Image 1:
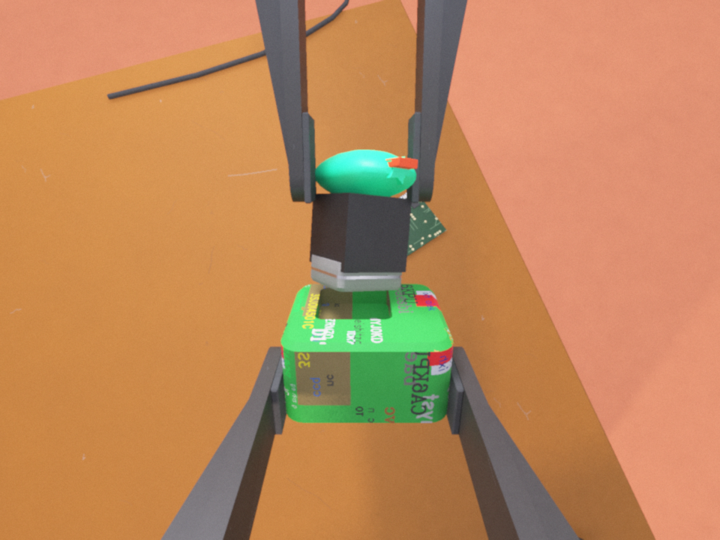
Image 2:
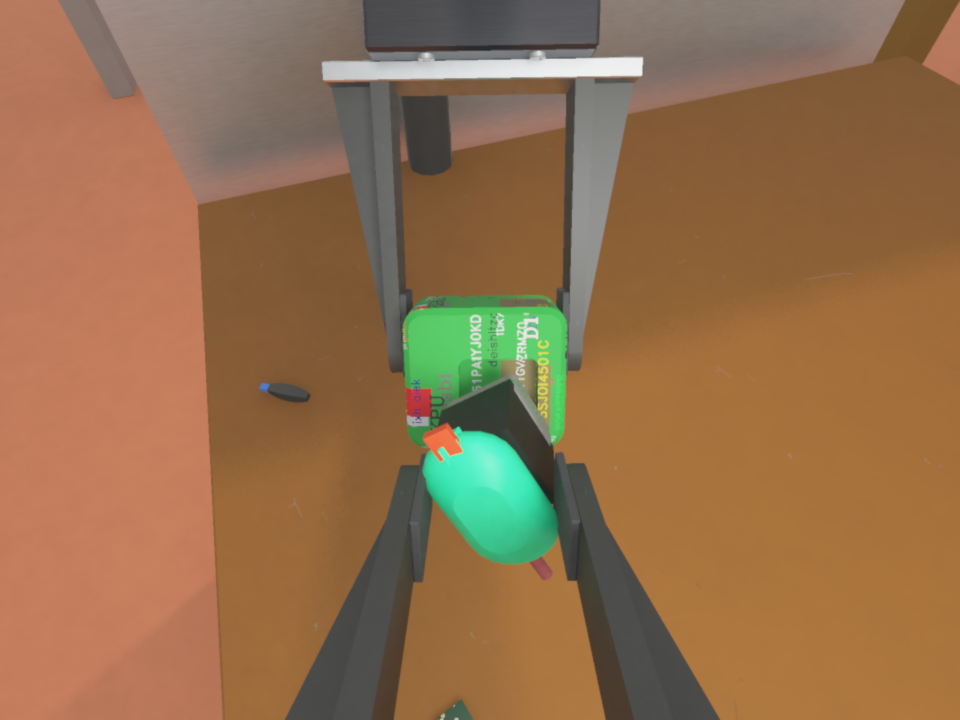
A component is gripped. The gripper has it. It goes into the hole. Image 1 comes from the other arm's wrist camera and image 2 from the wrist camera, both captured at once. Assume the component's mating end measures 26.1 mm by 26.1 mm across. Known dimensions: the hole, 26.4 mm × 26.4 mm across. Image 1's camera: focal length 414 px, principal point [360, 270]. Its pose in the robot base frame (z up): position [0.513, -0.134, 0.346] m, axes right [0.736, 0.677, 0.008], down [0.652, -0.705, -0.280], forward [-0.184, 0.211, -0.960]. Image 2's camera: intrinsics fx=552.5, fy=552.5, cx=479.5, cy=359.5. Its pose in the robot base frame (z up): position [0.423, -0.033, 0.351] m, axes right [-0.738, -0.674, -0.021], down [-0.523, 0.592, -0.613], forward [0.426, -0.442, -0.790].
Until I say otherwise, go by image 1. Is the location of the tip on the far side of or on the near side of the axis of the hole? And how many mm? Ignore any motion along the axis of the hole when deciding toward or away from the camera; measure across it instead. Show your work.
Image 1: tip at [354, 284], hole at [354, 302]
Image 2: tip at [498, 416], hole at [498, 396]
Let g be the gap along the axis, d the offset away from image 1's camera, and s the offset to the right in image 1
s ≈ 0.2 mm
In image 1 it looks 6.6 mm out along the axis: 0.9 g + 0.43 d = 6.6
In image 2 it looks 6.5 mm out along the axis: 0.32 g + 0.94 d - 0.06 s = 6.5
Solving: g = 4.8 mm, d = 5.3 mm
Final answer: 5.3 mm to the far side
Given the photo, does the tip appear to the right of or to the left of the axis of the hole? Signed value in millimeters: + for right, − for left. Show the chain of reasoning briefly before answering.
Tip at [354, 284], hole at [354, 302]
Gap along the axis ≈ 4.9 mm
Pushed straight in, it lands at [354, 296]
Its miss has a component of 0.5 px right
Scale that way ≈ 2.7 px/mm
Offset = 0.5 / 2.7 = 0.2 mm
Final answer: 0.2
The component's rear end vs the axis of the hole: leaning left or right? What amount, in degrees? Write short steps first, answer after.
Tip at [354, 284]
30 mm back along its center line: [360, 203]
If it were straight, that would be at [354, 204]
The difference has a component of 6.2 px right
At about 2.82 px/mm, that's 6.2 / 2.82 = 2.2 mm
Its rear end leans asin(2.2 / 30) = 4° that way, so its tip points left
Final answer: 4° right
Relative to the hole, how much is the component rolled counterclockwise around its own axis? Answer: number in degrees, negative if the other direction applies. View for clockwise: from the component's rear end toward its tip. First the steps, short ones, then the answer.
Across its tip, its midline runs from [324, 285] to [382, 283]
Matched to the hole, that would run from [321, 282] to [387, 286]
So it's rolled about 29° counterclockwise
Final answer: 29
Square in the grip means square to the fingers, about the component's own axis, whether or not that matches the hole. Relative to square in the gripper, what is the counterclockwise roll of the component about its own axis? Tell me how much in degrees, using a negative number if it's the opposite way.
30
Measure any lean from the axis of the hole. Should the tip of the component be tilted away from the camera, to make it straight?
Yes
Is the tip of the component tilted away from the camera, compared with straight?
No
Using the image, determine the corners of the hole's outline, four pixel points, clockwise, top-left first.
[320, 288], [388, 288], [393, 319], [314, 319]
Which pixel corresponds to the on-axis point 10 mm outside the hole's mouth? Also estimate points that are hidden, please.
[353, 276]
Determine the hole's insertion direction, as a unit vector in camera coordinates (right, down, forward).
[0.00, 0.93, 0.36]
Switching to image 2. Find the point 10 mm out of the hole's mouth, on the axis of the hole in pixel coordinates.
[499, 407]
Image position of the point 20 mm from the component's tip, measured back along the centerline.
[495, 454]
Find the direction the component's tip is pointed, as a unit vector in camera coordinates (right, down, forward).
[0.07, -0.48, 0.88]
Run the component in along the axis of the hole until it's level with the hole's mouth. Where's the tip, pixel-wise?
[498, 411]
